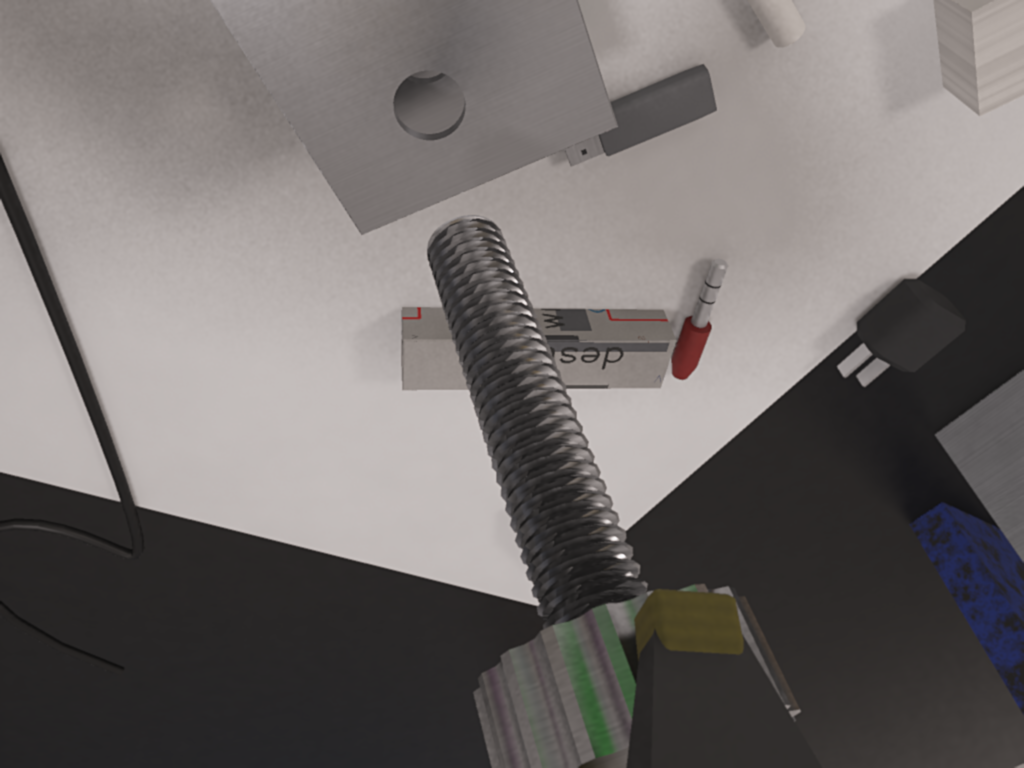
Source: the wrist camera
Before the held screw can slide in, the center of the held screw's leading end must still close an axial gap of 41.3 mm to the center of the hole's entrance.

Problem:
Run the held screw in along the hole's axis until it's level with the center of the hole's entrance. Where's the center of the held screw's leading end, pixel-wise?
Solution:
(449, 146)
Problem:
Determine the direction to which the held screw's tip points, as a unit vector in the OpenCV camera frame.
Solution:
[-0.27, -0.76, 0.59]
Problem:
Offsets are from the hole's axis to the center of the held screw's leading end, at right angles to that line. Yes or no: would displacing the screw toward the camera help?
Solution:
Yes
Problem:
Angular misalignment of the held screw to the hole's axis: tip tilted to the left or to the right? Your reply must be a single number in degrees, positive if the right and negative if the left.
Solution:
-8
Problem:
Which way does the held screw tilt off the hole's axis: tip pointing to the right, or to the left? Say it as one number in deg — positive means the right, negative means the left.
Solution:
-8
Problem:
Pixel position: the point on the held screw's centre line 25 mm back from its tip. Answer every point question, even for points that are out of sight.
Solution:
(497, 337)
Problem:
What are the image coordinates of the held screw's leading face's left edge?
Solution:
(428, 252)
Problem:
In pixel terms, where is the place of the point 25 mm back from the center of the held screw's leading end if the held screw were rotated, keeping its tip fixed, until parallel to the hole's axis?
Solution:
(475, 325)
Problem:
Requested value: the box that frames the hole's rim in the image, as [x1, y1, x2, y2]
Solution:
[393, 70, 465, 140]
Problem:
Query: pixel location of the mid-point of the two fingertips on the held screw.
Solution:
(628, 682)
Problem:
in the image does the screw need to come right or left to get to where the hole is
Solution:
left
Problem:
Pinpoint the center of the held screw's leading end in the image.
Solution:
(464, 244)
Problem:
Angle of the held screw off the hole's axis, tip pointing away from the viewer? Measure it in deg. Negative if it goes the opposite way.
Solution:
-9
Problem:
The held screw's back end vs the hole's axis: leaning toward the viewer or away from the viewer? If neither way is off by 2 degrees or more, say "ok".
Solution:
Away
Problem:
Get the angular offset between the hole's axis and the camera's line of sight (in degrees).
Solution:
24
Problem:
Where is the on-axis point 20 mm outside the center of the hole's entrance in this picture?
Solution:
(434, 148)
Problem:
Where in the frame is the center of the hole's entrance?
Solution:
(429, 106)
